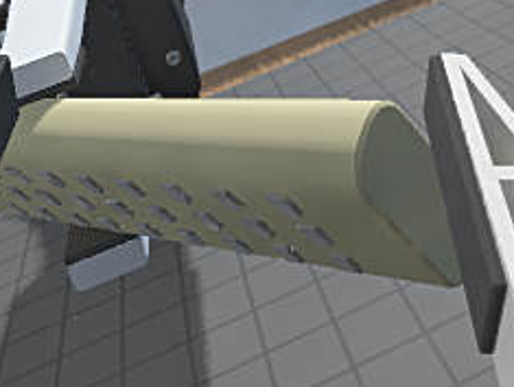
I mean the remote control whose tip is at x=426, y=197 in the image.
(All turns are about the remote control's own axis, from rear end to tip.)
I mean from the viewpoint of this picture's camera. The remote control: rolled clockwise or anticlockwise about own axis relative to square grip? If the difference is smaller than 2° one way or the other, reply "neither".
anticlockwise
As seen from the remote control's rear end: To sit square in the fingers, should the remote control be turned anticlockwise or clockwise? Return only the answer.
anticlockwise
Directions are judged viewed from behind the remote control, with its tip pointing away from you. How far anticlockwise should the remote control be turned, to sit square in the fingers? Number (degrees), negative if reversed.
26
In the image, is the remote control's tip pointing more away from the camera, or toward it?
toward
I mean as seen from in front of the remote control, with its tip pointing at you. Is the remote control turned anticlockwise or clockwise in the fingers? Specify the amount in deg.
anticlockwise, 26°
